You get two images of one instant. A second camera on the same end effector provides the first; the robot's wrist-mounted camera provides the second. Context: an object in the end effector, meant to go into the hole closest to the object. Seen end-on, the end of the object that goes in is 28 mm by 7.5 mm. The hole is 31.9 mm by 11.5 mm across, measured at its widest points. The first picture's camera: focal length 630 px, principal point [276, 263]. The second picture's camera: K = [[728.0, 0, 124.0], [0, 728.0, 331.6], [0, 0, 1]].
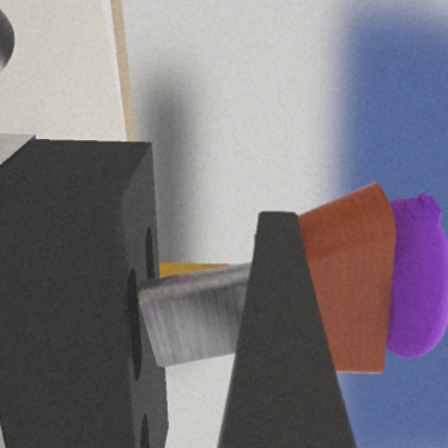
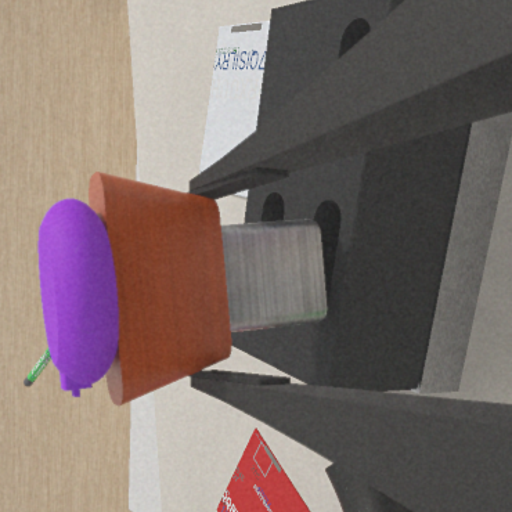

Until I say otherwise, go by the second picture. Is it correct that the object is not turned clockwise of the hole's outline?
Yes
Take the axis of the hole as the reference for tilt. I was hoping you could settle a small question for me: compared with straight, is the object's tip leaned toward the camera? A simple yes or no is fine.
Yes
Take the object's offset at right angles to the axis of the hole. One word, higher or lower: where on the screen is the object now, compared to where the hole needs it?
lower
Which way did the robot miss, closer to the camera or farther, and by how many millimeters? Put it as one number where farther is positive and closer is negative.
-3.8 mm
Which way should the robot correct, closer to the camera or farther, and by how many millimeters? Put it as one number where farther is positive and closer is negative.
+3.8 mm
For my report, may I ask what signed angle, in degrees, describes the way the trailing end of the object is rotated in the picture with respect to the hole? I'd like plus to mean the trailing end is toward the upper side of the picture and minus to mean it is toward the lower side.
-6°
